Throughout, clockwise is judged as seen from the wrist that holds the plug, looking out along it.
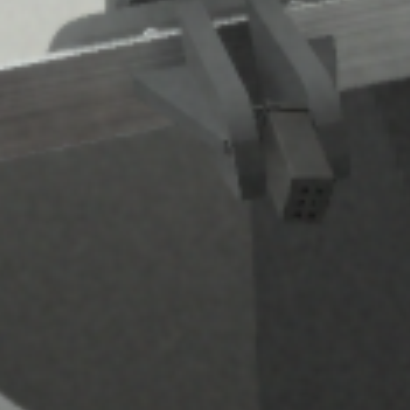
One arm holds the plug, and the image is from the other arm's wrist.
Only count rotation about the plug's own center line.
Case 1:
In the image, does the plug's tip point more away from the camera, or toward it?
toward
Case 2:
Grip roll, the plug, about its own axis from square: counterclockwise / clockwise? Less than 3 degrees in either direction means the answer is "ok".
counterclockwise
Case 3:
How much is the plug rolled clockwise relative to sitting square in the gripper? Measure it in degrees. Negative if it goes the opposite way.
-18
